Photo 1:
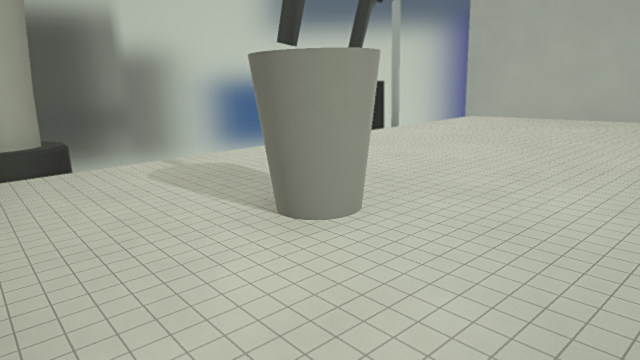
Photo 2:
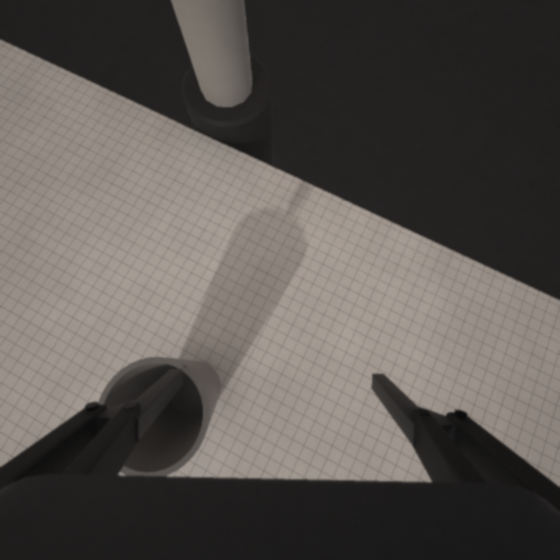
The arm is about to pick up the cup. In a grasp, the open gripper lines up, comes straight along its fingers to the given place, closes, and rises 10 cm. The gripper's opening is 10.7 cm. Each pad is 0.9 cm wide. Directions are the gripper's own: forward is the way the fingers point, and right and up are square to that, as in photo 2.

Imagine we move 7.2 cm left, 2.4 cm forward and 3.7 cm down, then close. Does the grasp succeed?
Yes.

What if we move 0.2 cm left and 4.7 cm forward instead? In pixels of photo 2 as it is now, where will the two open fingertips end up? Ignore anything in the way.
(203, 349) and (348, 353)

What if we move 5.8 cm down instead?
(182, 473) and (367, 477)

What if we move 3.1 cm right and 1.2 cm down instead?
(236, 399) and (424, 403)

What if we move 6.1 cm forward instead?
(210, 344) and (345, 347)

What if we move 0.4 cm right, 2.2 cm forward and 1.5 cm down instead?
(200, 384) and (365, 388)

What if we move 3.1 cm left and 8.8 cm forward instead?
(183, 333) and (303, 336)

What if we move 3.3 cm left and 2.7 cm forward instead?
(147, 358) and (308, 362)
